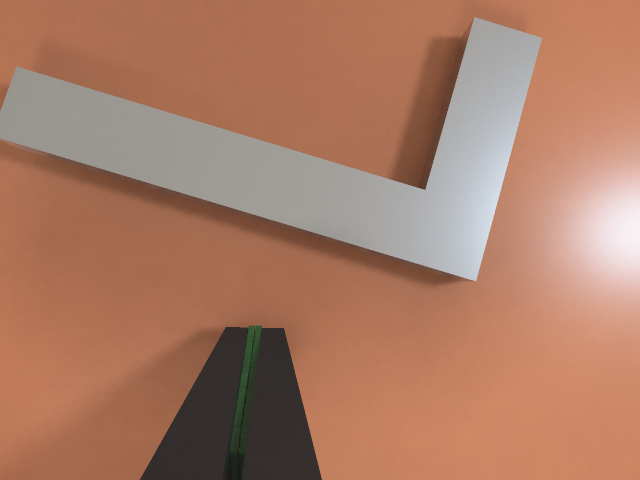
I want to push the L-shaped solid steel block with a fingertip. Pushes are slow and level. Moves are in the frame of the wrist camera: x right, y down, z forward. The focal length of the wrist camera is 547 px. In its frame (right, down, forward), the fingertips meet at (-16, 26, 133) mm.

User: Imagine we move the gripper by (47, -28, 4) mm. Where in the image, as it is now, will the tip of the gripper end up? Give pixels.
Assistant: (444, 232)

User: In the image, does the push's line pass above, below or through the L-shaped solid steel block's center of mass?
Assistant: Below it

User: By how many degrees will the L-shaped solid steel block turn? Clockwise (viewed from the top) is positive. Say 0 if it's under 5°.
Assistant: -12

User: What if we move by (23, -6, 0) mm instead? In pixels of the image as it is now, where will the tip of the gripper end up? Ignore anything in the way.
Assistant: (352, 323)
